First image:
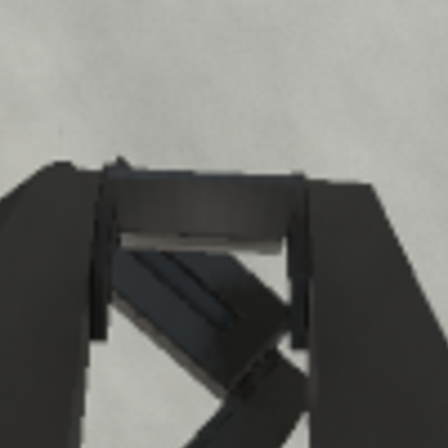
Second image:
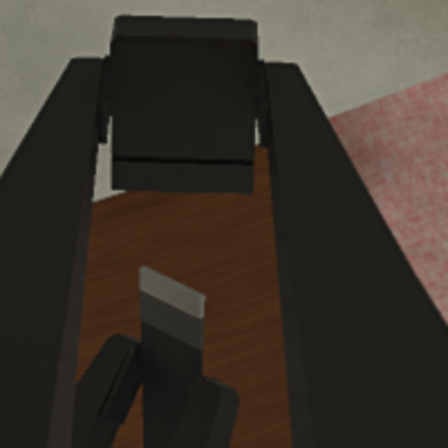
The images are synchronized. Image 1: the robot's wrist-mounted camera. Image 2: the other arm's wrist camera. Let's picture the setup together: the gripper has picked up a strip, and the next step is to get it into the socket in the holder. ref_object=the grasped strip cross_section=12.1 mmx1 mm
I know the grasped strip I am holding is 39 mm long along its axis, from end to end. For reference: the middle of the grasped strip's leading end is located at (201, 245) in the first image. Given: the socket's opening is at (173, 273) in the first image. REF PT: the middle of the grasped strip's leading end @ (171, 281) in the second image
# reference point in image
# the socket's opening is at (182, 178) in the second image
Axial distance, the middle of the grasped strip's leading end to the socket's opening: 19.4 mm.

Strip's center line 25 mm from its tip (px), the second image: (171, 406)

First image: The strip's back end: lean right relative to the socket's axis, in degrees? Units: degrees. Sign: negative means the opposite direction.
0
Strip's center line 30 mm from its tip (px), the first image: (203, 195)

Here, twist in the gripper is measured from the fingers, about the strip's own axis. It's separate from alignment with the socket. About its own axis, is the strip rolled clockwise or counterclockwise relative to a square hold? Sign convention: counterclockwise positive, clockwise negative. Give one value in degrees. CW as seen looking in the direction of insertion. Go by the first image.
0
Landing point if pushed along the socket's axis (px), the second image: (172, 172)
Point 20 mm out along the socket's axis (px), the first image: (171, 247)

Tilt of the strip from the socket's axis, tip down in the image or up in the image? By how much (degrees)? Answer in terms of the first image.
0°
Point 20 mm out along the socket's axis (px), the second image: (181, 291)
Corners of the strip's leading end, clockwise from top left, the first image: (123, 235), (280, 242), (280, 255), (122, 248)

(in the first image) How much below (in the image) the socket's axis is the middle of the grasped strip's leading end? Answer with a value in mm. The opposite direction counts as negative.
-0.3

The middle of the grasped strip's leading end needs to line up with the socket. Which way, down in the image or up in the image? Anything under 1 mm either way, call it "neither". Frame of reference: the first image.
neither

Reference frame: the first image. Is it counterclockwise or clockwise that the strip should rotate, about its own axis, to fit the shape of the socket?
Clockwise

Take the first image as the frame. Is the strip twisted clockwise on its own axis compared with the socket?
No
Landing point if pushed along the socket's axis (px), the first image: (200, 270)

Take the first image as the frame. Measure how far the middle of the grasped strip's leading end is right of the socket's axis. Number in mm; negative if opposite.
+2.3

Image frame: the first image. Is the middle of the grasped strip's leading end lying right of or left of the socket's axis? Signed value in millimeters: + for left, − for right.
-2.3

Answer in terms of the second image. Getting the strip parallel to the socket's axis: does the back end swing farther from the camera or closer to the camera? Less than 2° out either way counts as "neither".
neither

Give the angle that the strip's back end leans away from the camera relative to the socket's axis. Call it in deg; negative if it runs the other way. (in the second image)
0
